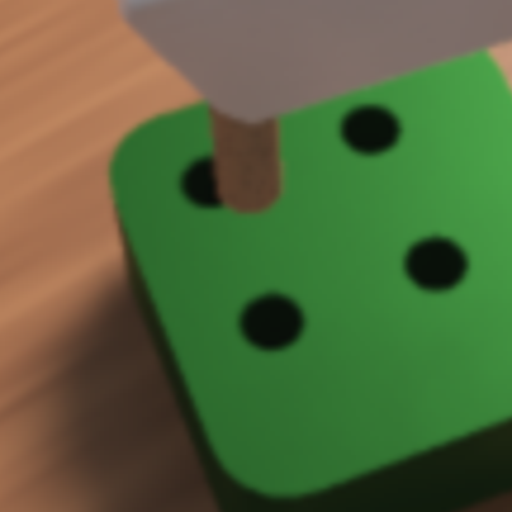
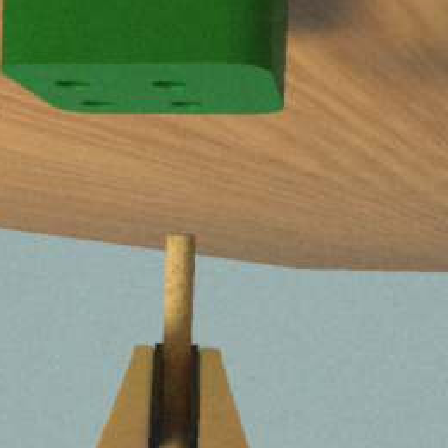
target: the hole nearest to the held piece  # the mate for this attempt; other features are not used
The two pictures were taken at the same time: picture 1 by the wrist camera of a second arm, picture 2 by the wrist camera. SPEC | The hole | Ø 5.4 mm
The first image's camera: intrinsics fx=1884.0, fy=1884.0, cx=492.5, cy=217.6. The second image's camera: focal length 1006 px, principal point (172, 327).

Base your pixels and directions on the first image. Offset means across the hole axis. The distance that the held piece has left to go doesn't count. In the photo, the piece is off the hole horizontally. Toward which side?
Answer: The left side
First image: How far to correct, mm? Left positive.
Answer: -0.8 mm
